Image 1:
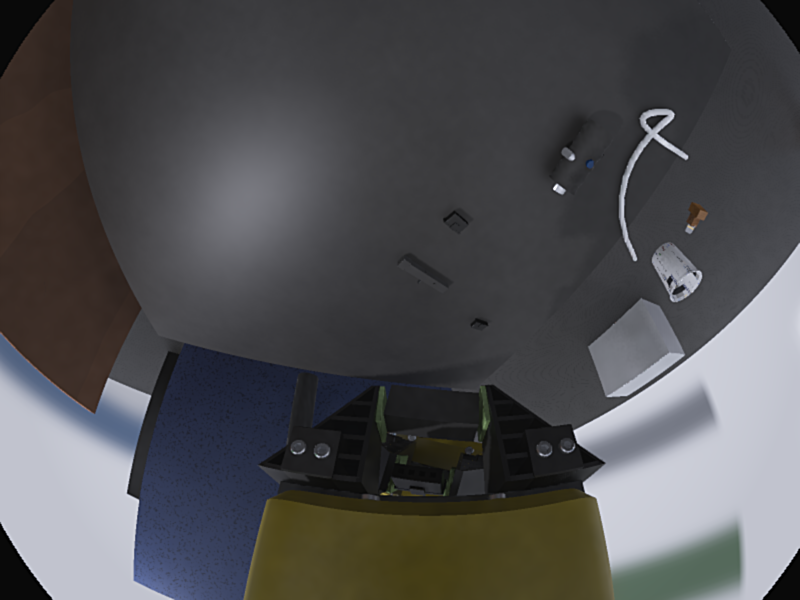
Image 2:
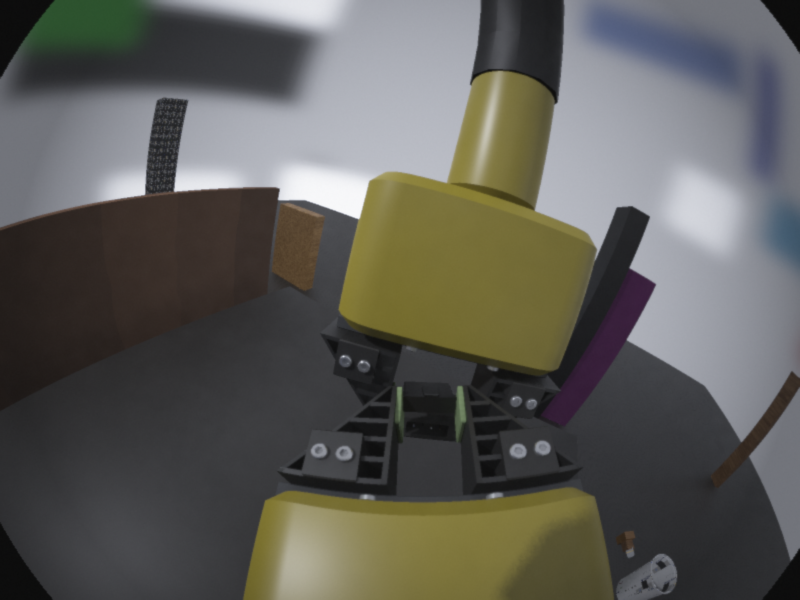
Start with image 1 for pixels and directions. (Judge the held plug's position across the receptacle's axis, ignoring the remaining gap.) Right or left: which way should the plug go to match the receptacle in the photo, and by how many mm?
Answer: Right, 6.6 mm

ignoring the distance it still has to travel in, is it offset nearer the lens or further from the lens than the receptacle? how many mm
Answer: nearer the lens, 21.9 mm

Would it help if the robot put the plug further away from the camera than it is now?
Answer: Yes

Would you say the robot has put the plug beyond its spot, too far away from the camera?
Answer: No

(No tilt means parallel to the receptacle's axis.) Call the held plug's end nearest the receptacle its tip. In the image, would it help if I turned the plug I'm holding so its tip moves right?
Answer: Yes

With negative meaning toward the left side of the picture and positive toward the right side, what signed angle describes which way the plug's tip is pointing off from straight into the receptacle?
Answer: -6°
